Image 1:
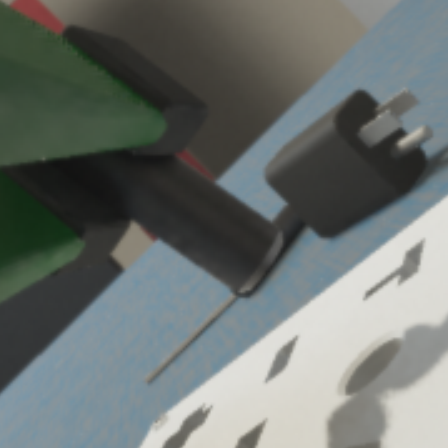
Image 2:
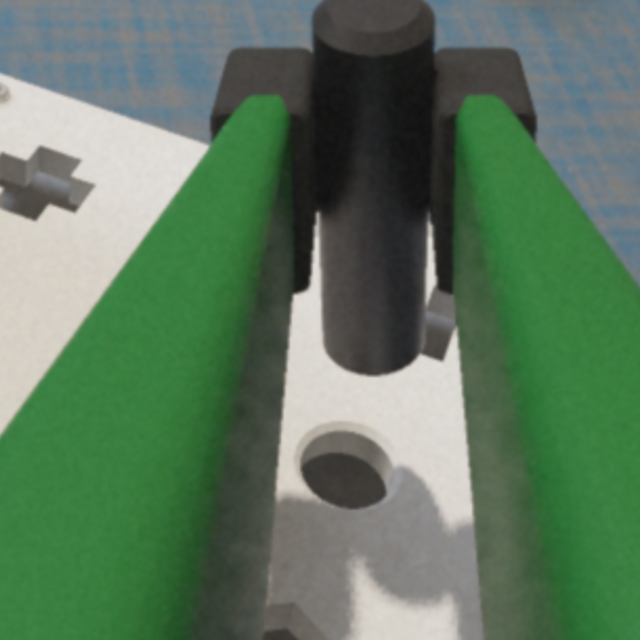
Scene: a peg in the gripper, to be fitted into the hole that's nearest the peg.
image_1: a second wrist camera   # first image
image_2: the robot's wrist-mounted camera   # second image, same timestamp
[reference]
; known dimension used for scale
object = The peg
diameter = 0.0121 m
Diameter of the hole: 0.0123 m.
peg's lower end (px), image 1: (265, 265)
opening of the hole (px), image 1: (370, 362)
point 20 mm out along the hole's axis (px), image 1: (280, 270)
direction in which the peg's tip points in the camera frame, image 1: [0.82, 0.57, 0.03]
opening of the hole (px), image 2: (348, 464)
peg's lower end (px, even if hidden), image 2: (373, 346)
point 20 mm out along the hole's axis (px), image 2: (378, 359)
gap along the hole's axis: 2.22 cm
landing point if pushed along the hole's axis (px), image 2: (340, 464)
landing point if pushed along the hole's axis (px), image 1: (365, 367)
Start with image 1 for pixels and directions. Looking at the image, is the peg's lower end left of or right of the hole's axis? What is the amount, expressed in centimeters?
left, 0.10 cm
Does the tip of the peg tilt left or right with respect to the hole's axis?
right
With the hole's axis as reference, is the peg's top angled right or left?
left
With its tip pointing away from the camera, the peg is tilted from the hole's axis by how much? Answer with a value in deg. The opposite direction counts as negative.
-2
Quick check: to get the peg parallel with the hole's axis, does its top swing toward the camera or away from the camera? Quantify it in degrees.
toward, 2°
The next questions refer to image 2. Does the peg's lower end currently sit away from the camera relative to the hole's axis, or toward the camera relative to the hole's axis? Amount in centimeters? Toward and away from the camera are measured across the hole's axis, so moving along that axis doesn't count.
toward, 0.04 cm
